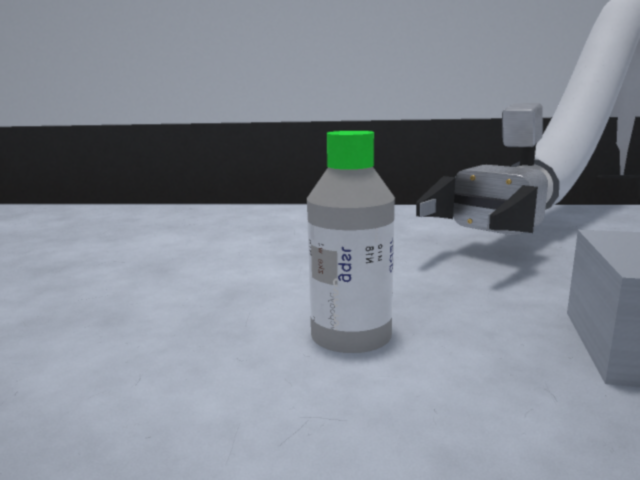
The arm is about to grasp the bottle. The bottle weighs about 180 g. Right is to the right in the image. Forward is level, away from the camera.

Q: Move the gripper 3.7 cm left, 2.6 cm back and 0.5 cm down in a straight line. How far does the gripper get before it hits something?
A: All the way
